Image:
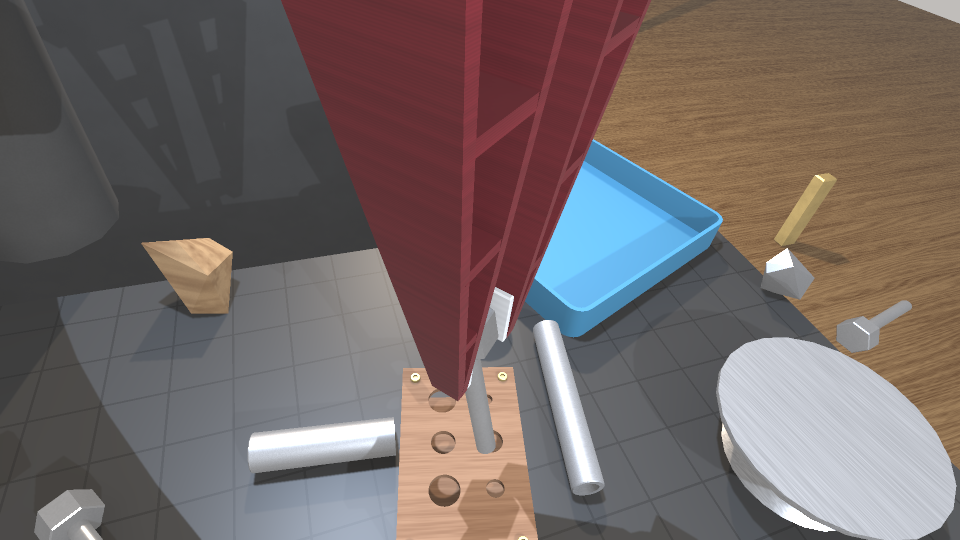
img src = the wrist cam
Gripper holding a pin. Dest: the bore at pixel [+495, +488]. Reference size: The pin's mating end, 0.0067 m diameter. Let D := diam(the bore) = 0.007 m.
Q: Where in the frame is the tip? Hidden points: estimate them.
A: (486, 445)
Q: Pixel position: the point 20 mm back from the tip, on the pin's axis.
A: (478, 405)
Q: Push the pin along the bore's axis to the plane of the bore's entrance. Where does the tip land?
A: (479, 477)
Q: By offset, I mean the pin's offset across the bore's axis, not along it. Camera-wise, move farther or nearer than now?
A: Nearer
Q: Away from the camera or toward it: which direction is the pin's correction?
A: Toward the camera.
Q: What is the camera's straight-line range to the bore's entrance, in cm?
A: 20.8 cm
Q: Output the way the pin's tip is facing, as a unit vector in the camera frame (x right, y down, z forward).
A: [0.13, 0.84, 0.53]
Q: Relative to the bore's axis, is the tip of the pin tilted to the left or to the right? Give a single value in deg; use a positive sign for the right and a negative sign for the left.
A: 15
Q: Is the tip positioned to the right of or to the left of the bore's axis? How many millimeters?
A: 6.6 mm left
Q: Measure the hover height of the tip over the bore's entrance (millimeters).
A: 24.7
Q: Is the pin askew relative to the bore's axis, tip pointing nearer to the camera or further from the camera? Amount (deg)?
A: 9° nearer
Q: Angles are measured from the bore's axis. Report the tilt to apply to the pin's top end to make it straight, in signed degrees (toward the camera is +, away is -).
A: +9°
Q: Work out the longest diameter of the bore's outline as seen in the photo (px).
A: 19
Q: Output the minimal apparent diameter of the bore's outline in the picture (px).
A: 18
